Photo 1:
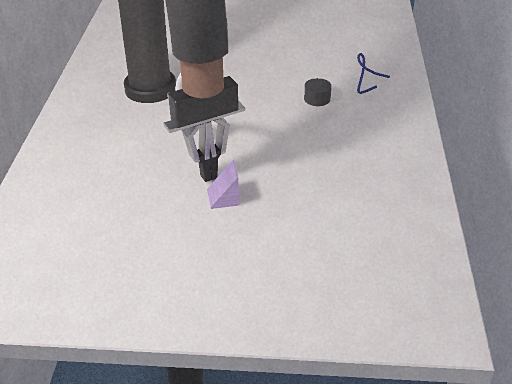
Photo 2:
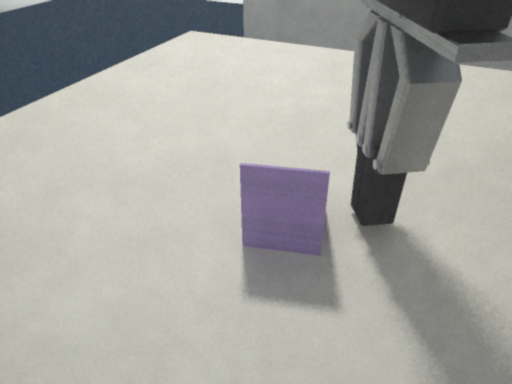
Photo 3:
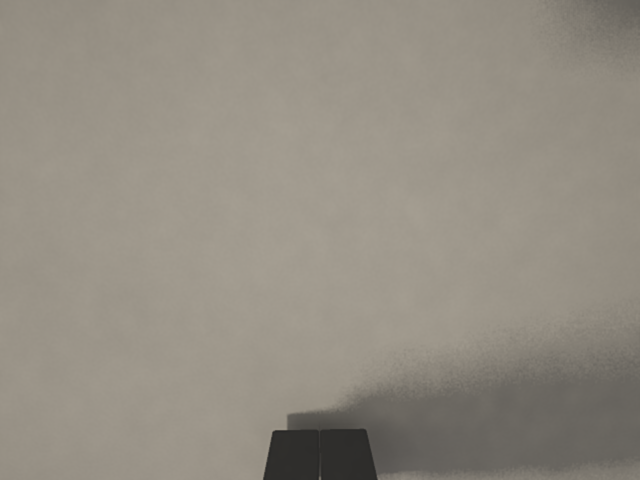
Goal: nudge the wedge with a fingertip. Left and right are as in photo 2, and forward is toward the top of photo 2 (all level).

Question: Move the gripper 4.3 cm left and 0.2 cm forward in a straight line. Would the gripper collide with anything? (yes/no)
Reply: yes
